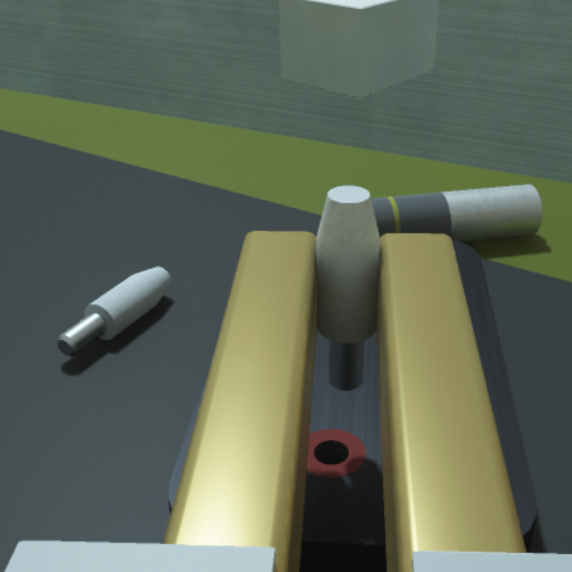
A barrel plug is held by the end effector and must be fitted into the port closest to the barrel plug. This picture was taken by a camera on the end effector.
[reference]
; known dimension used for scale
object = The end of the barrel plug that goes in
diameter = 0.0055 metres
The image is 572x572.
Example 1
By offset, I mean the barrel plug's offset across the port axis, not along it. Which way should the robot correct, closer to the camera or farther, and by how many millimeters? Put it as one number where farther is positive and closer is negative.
-3.1 mm

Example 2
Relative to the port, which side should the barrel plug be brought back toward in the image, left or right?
Left

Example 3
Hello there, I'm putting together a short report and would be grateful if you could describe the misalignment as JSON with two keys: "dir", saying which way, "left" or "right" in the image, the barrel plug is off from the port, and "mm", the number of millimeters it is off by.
{"dir": "right", "mm": 2.3}
